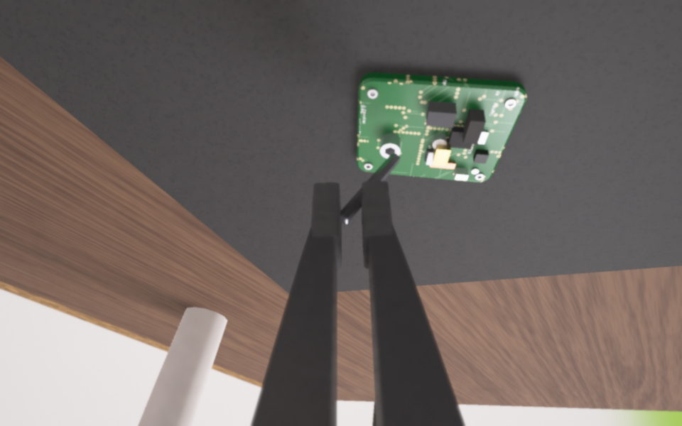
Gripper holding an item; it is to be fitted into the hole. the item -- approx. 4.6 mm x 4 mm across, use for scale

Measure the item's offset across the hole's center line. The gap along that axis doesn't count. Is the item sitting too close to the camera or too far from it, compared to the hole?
Too close

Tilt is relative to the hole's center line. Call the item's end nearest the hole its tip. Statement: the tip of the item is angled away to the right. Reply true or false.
true

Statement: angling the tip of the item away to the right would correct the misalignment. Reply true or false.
false

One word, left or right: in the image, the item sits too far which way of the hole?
right

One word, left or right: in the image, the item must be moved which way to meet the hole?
left

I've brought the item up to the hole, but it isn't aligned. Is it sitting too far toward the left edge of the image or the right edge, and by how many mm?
The right edge, 2.5 mm

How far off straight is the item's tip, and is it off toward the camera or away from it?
3°, away from the camera
